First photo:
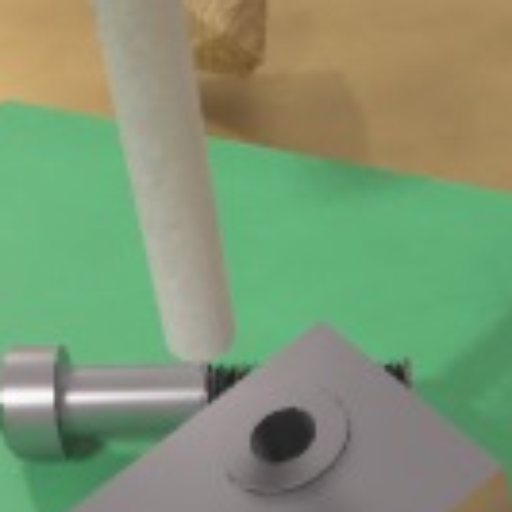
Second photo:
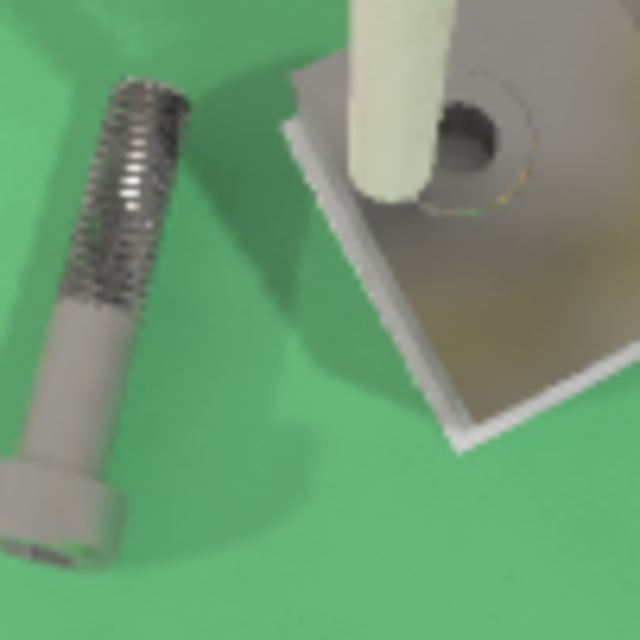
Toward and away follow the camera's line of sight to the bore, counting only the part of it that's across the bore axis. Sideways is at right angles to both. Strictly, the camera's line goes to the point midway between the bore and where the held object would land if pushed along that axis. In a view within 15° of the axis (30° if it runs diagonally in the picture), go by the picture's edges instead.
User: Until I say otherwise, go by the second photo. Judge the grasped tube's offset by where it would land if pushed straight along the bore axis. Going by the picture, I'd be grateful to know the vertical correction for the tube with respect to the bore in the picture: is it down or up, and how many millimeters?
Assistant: Up, 7 mm

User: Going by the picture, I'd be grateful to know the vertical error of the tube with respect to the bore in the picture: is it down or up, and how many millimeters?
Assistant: Down, 7 mm

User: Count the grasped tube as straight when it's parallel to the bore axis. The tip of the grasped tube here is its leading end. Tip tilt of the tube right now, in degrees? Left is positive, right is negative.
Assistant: +2°

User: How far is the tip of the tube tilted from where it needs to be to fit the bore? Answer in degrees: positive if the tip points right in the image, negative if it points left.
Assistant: -2°

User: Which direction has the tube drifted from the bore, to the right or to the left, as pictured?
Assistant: It has drifted to the left.

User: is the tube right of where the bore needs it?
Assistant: no

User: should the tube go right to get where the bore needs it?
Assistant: yes

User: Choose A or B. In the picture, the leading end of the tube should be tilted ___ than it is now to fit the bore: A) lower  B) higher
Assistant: B

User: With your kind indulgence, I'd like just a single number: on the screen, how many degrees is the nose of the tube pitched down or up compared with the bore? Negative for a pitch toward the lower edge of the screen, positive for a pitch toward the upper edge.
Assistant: -13°
